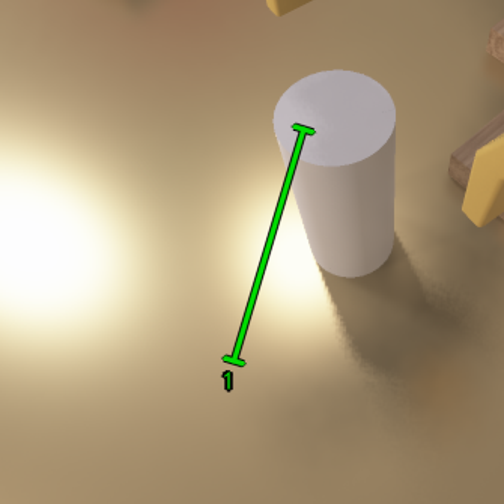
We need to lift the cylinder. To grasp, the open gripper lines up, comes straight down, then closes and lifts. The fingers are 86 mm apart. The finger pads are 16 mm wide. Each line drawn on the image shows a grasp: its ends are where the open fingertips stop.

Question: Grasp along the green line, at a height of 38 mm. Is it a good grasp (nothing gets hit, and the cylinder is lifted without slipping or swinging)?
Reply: No.
